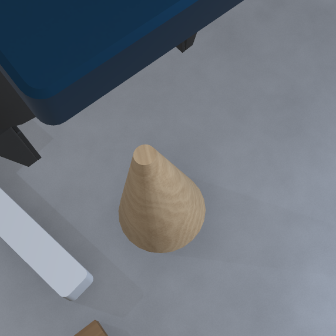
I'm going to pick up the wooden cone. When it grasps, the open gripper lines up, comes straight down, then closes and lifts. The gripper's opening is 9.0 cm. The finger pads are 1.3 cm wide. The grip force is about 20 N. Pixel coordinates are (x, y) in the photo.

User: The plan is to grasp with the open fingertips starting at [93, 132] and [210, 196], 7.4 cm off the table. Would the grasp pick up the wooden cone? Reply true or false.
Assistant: true
